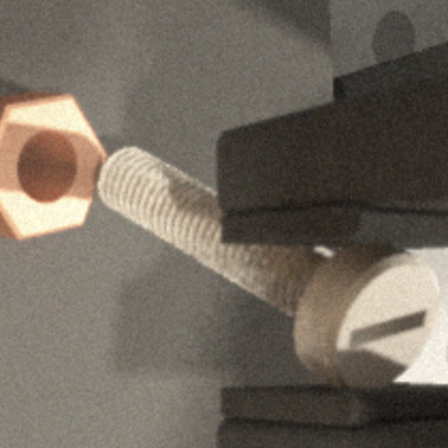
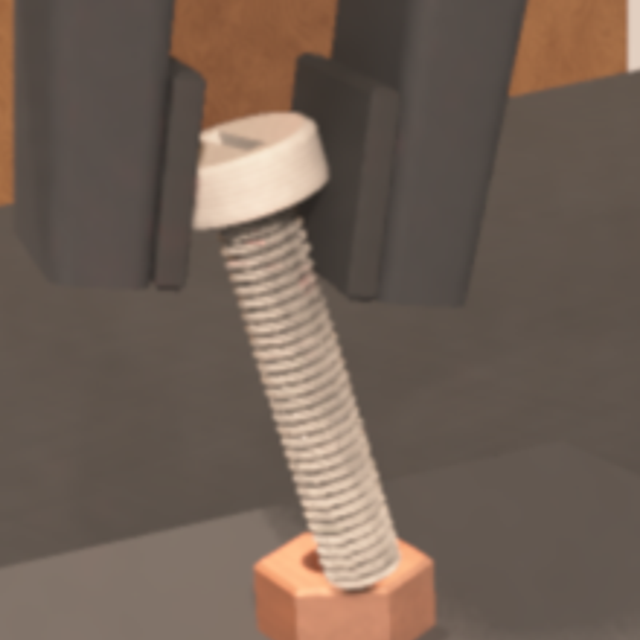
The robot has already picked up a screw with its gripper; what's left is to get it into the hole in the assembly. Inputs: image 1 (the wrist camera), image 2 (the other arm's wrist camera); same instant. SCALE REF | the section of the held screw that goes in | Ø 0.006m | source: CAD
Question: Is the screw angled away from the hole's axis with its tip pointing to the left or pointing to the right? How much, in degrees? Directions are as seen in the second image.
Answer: right, 13°

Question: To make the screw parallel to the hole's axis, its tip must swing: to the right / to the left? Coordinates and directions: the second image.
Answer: left

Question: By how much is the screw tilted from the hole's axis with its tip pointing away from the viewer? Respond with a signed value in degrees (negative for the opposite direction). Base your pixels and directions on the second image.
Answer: 5

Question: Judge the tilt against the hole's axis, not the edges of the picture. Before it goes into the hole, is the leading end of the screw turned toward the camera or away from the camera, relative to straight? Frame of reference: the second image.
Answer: away

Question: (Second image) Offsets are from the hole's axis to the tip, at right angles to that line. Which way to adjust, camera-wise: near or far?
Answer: Far.

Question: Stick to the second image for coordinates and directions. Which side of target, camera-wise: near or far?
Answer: Near.

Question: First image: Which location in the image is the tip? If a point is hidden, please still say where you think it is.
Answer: (123, 177)

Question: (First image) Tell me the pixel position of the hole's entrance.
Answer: (47, 167)

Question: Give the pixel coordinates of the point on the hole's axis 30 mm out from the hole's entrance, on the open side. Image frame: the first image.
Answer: (284, 202)

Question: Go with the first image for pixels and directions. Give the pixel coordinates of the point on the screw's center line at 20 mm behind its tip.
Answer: (267, 259)

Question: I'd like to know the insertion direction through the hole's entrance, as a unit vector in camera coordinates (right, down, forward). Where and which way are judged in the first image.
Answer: [-0.58, -0.17, 0.80]

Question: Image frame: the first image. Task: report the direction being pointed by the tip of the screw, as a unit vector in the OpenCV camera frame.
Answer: [-0.55, -0.40, 0.74]

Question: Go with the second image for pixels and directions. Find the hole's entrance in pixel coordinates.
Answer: (343, 559)

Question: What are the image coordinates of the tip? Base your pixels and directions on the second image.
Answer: (364, 569)

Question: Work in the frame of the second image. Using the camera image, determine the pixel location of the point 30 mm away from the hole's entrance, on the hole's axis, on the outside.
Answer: (326, 175)

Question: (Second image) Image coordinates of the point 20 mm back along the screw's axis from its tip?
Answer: (288, 323)

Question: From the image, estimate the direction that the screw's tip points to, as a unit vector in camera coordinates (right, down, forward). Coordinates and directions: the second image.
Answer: [0.27, 0.89, 0.37]

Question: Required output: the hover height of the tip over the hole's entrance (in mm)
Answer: 2 mm

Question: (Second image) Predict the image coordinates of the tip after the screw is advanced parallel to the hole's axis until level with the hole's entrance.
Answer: (365, 593)

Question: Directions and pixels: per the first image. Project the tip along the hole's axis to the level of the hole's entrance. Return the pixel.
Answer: (110, 175)
